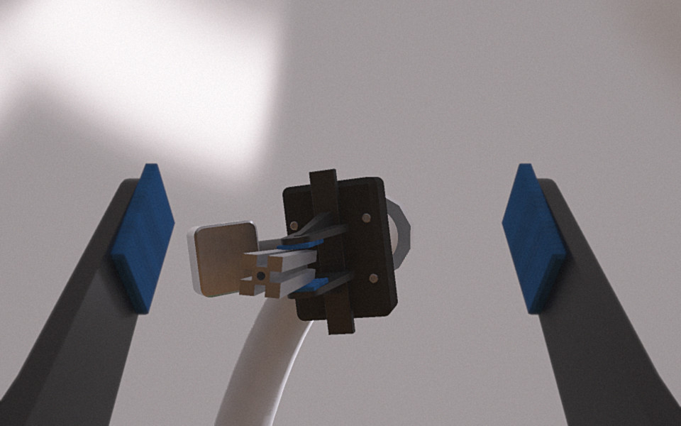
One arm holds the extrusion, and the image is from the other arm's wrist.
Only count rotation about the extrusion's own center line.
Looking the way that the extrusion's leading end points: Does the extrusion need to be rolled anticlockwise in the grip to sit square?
no
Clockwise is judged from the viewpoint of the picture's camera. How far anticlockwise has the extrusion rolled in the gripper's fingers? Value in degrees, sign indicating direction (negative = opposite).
-11
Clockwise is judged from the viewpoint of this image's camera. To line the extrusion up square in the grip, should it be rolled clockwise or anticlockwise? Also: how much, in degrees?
11° anticlockwise
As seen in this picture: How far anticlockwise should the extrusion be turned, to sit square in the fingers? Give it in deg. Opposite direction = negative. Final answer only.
11
